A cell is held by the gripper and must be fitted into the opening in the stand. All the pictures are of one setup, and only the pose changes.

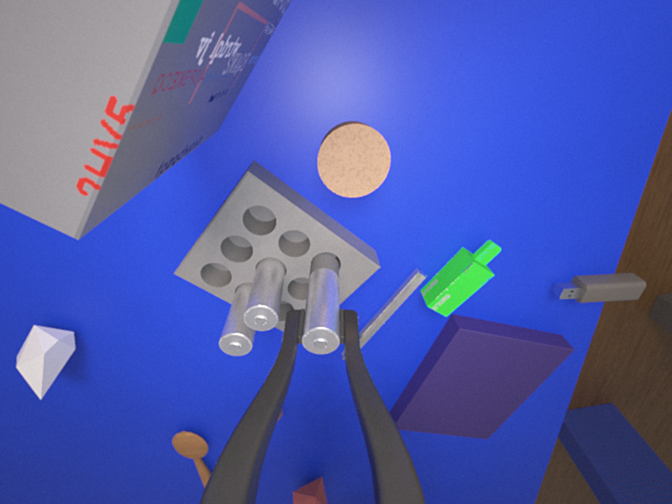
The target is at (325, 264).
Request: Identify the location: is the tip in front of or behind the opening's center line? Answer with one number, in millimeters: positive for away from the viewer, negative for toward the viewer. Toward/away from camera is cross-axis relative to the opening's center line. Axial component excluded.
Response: 0

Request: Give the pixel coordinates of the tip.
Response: (324, 265)

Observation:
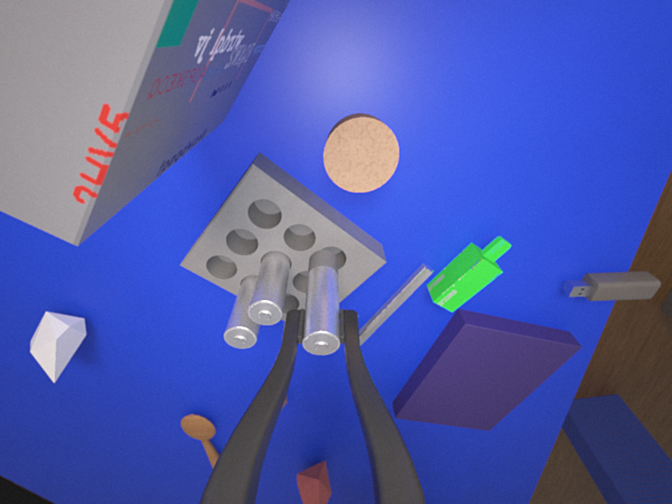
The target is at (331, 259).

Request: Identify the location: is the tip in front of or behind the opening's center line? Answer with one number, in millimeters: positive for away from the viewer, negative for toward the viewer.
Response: 0

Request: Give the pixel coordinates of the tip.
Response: (323, 260)

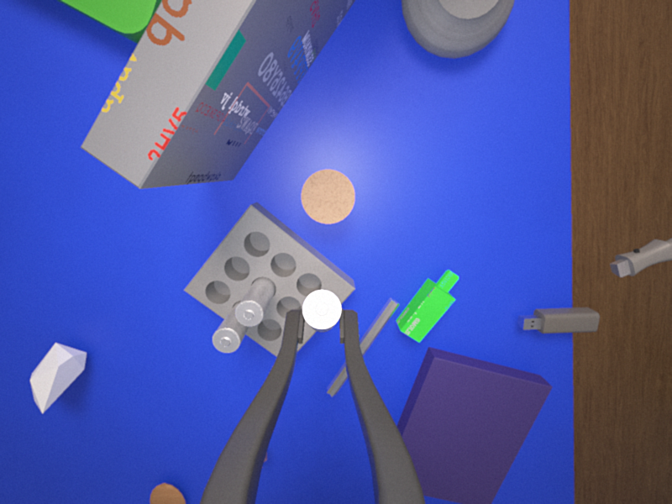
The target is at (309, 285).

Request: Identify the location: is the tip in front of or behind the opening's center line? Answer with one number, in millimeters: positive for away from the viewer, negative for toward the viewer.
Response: 5

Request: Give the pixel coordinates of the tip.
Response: (322, 318)

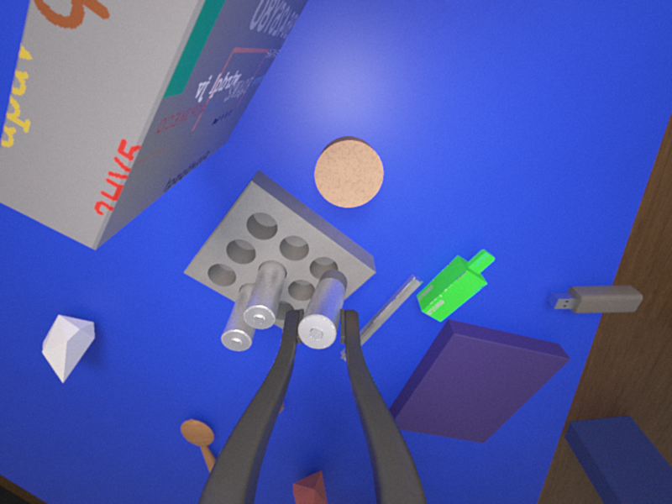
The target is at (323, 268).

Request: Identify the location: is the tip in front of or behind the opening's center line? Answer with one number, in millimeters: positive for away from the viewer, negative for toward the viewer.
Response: 2

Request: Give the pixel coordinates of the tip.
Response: (333, 282)

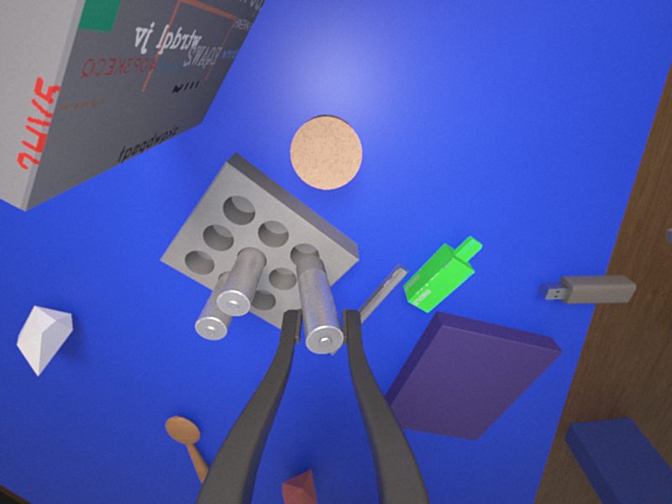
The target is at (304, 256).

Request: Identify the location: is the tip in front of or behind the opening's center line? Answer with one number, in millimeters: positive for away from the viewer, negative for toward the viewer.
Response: 2

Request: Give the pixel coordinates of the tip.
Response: (310, 267)
